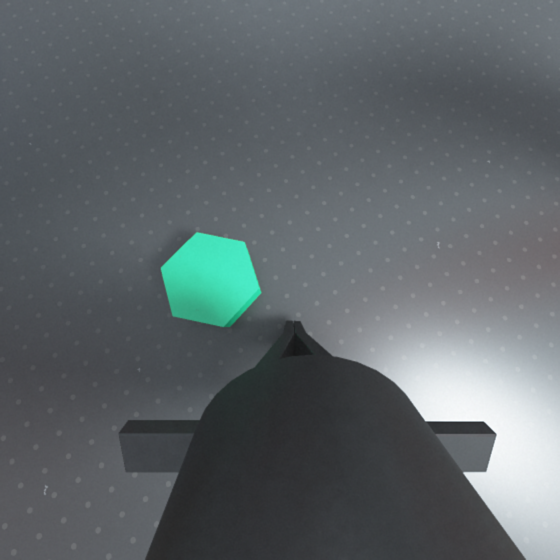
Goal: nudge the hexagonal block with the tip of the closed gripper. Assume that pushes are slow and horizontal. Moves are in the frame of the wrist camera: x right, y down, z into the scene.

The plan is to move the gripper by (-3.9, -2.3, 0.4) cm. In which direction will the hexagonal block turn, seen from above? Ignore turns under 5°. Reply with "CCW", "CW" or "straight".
straight

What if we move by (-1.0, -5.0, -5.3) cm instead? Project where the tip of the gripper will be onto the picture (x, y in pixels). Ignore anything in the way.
(274, 242)

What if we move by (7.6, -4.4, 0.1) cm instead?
(410, 263)
